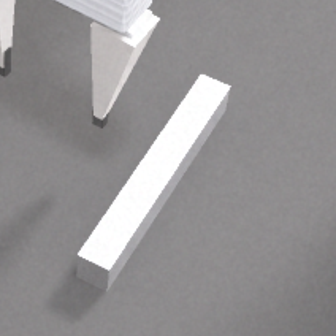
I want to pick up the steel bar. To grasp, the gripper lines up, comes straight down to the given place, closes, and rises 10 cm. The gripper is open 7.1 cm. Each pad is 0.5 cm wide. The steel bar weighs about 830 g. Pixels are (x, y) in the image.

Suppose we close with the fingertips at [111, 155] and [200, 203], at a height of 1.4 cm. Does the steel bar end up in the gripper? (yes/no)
yes
